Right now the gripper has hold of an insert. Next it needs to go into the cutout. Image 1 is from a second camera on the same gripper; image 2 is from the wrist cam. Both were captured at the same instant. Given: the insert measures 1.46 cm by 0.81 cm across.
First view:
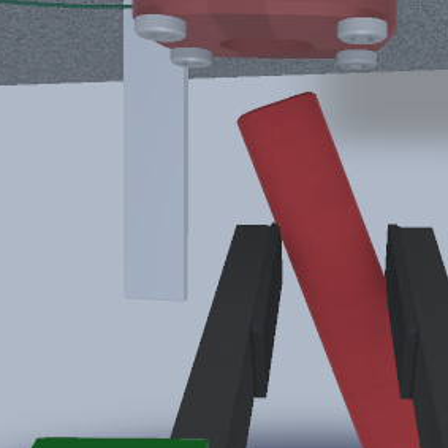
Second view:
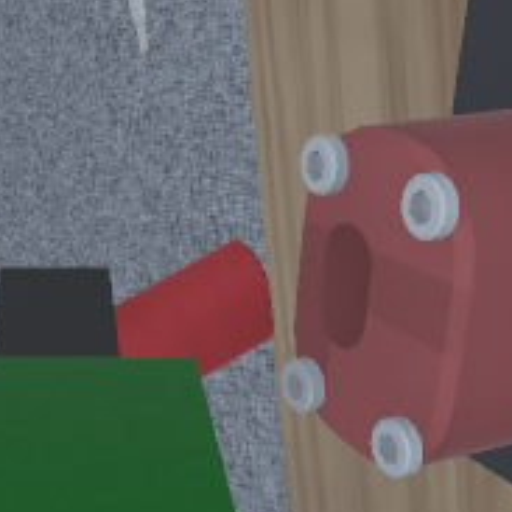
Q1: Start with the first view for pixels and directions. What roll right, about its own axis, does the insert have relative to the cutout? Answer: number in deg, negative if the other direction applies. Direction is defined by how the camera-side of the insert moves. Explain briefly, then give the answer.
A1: Across its leading end, its midline runs from [239, 117] to [310, 93]
Matched to the cutout, that would run from [239, 119] to [311, 91]
So it's rolled about 14° right
Answer: 14
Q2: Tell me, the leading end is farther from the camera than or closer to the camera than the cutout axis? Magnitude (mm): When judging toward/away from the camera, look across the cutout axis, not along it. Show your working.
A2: The first view: leading end at [275, 105], cutout at [267, 45]
The second view: leading end at [254, 288], cutout at [344, 286]
Let g be the gap along the axis, d the offset away from the first view's camera, and s the offset to the right in the first view
s ≈ 1.4 mm
In the first view it looks 9.8 mm out along the axis: 0.97 g + 0.23 d = 9.8
In the second view it looks -1.6 mm across the axis (down is positive): -0.5 d + 0.87 s = -1.6
Solving: g = 8.8 mm, d = 5.6 mm
Answer: farther, 5.6 mm
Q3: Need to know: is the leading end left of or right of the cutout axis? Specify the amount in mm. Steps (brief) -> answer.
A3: Leading end at [275, 105], cutout at [267, 45]
Gap along the axis ≈ 8.7 mm
Pushed straight in, it lands at [275, 54]
Its miss has a component of 8.5 px right
Scale that way ≈ 6.06 px/mm
Offset = 8.5 / 6.06 = 1.4 mm
Answer: right, 1.4 mm
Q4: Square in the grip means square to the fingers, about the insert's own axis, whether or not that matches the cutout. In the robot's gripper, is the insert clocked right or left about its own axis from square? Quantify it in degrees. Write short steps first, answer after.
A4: Across its leading end, its midline runs from [239, 117] to [310, 93]
Square in the fingers, that would run from [239, 119] to [311, 91]
So it's rolled about 14° right
Answer: right, 14°
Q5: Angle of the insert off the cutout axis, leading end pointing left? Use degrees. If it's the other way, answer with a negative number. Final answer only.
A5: 21
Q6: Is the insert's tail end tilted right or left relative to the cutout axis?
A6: right
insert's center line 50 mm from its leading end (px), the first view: [377, 373]
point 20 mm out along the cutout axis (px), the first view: [266, 170]
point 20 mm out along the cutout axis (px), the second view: [196, 312]
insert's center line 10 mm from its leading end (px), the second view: [184, 328]
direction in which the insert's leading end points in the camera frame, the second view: [0.85, -0.49, 0.17]
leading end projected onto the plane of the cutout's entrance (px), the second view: [315, 278]
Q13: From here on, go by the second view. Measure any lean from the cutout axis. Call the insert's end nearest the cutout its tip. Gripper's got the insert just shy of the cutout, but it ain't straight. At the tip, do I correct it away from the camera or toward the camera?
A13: Away
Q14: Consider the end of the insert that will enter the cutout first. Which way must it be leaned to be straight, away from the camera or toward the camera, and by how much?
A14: Away from the camera, 10°
